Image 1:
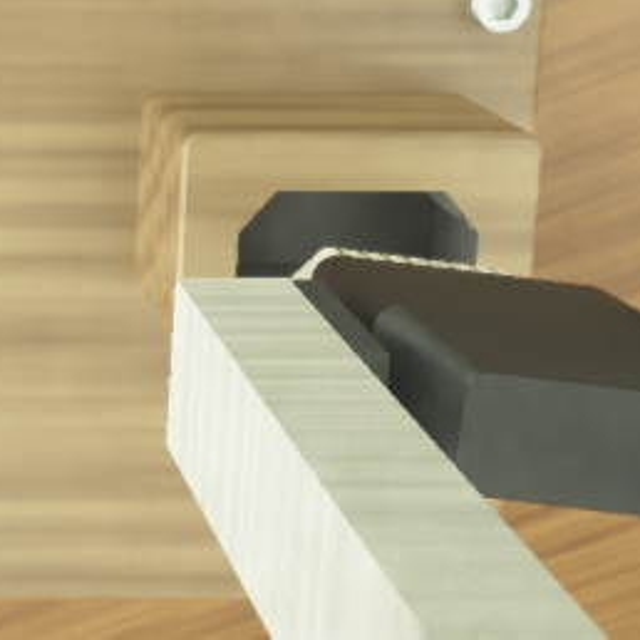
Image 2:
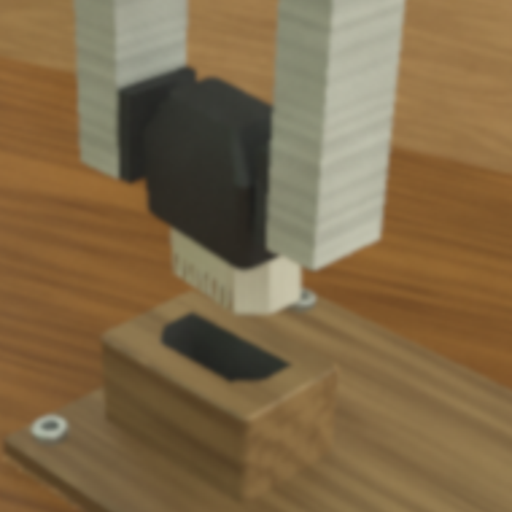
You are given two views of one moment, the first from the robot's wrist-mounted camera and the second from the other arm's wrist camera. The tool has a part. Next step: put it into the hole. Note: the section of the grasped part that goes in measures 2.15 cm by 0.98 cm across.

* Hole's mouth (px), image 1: (357, 244)
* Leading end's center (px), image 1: (402, 313)
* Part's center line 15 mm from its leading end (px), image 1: (480, 373)
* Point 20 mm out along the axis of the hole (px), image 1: (451, 328)
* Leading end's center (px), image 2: (229, 282)
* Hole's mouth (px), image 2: (217, 349)
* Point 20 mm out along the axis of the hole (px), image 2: (218, 232)
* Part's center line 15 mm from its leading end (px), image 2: (226, 193)
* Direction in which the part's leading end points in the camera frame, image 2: [0.04, 0.74, 0.67]
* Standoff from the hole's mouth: 10.9 mm
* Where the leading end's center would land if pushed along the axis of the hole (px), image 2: (228, 344)
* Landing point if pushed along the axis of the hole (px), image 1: (355, 268)

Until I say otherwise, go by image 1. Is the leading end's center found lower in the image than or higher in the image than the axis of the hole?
Lower

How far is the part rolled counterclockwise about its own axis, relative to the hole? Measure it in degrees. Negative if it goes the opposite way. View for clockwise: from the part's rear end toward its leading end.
-7.0

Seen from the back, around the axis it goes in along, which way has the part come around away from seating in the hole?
Clockwise

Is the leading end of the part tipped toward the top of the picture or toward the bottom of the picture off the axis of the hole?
Down

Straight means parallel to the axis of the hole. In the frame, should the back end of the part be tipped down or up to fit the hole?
down

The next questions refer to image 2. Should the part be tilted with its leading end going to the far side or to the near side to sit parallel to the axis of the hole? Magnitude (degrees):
3.1° to the near side

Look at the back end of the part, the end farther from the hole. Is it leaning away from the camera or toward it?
Toward it
